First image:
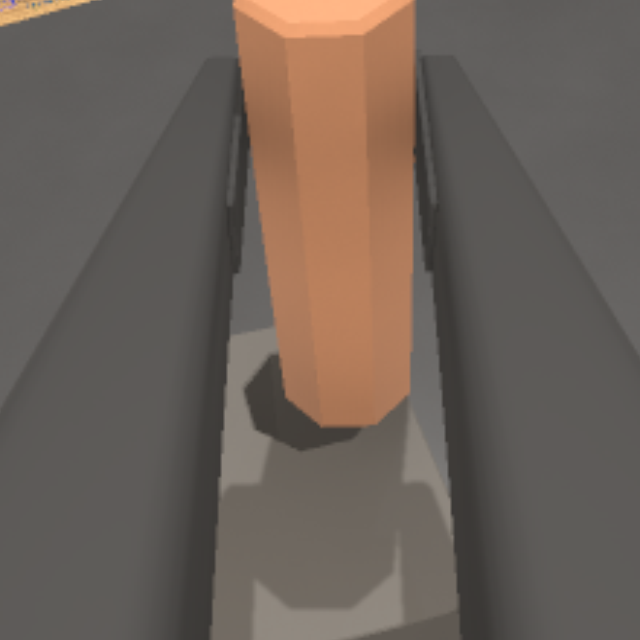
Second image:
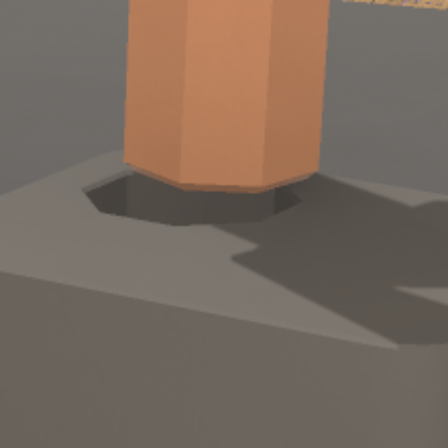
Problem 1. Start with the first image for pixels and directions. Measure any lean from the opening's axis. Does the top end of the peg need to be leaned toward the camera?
No

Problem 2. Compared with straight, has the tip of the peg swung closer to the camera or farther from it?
farther

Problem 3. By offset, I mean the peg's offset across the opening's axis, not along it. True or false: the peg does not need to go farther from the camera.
True

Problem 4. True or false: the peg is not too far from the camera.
False

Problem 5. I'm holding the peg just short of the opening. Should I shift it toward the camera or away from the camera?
I should shift it toward the camera.

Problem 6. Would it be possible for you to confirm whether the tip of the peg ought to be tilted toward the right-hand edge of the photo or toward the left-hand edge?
It ought to be tilted toward the left-hand edge.

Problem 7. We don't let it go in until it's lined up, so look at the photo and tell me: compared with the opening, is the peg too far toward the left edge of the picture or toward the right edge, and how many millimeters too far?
Toward the right edge, 7 mm

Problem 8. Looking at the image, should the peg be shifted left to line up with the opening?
Yes
